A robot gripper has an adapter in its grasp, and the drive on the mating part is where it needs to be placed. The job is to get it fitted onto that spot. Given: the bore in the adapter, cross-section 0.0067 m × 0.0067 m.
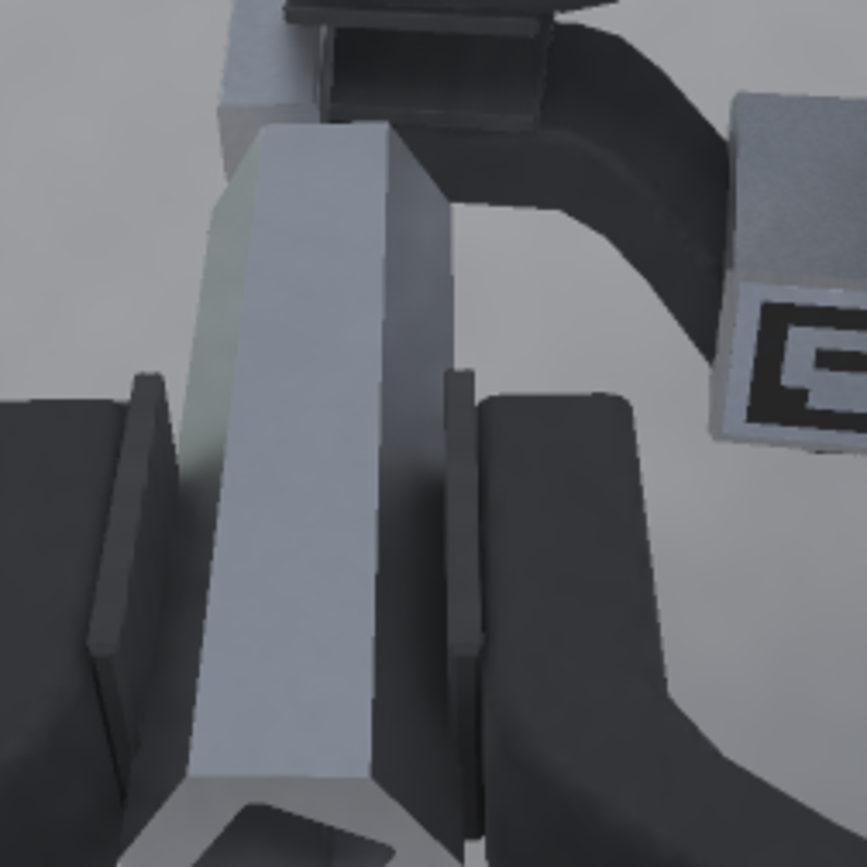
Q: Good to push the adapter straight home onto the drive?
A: No. Tilt the adapter's rear end 3° further from the camera, pivoting on its leading end. Roll it 30° anticlockwise, as seen from its rear end. Move the adapter 4 mm to the left and 2 mm further from the camera. Then slide it straight on.
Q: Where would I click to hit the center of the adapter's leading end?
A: (331, 204)
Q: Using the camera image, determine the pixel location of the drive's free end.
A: (271, 144)
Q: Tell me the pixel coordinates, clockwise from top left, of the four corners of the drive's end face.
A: (215, 105), (318, 103), (325, 182), (226, 183)
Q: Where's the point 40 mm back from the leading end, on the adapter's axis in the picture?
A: (293, 794)
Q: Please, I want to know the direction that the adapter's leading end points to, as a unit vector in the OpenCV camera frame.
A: [0.06, -0.63, 0.77]
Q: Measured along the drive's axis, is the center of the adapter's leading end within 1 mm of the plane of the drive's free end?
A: No
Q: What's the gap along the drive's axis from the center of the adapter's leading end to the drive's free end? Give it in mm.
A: 7 mm
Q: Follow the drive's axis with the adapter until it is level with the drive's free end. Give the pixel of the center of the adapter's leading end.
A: (336, 130)
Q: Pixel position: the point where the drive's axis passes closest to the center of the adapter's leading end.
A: (263, 218)
